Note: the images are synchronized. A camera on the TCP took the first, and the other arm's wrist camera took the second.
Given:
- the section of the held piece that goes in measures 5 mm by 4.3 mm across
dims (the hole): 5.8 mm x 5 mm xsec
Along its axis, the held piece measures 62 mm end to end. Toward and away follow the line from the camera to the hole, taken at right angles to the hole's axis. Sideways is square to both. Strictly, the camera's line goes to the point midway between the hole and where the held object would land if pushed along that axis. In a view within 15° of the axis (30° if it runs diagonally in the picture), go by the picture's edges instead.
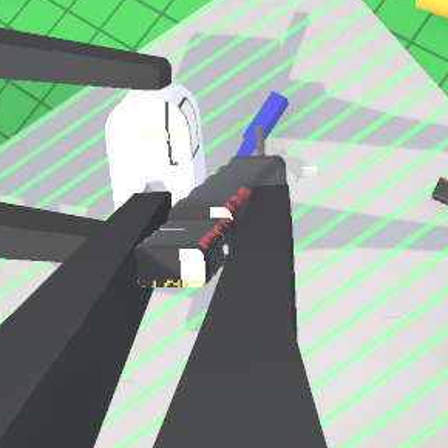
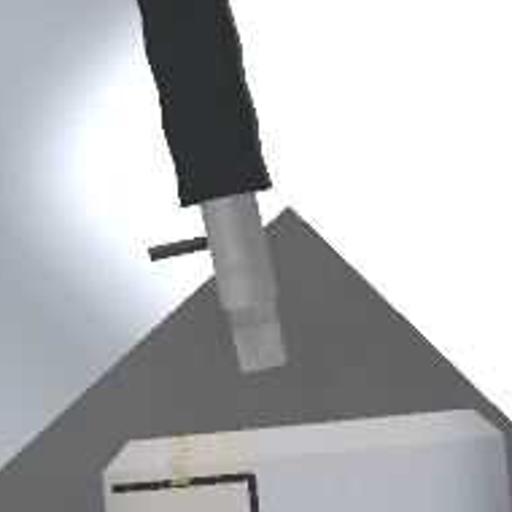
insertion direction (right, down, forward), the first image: [0.09, -0.23, 0.97]
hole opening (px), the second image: [327, 422]
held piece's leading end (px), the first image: [278, 160]

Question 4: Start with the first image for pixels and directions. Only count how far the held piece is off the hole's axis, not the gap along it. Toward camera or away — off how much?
17 mm toward the camera.
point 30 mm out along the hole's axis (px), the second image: [294, 58]
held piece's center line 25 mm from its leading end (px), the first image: [245, 193]
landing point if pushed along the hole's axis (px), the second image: [270, 428]
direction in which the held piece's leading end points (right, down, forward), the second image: [0.21, 0.97, 0.08]
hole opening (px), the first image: [156, 193]

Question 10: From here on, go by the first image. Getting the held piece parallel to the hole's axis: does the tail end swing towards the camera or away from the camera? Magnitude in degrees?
3 deg away

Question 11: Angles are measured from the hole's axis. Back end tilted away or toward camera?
toward
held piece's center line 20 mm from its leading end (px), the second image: [219, 161]
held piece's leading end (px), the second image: [265, 367]
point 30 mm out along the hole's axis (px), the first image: [120, 258]
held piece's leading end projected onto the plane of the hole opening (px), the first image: [280, 150]
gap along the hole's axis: 6 mm
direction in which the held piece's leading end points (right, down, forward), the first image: [0.22, -0.13, 0.97]

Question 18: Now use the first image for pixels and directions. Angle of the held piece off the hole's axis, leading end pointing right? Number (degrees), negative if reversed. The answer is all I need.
+10

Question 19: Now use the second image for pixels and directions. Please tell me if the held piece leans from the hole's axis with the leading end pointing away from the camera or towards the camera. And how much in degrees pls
7 deg away

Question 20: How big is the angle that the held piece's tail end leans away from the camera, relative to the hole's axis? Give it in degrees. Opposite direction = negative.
-7

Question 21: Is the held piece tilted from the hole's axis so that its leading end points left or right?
right
